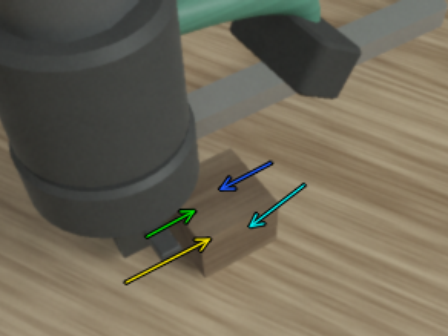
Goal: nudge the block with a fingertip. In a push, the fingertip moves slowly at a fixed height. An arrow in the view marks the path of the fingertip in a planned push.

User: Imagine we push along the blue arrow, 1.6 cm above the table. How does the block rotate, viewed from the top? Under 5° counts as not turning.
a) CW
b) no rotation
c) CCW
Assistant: c
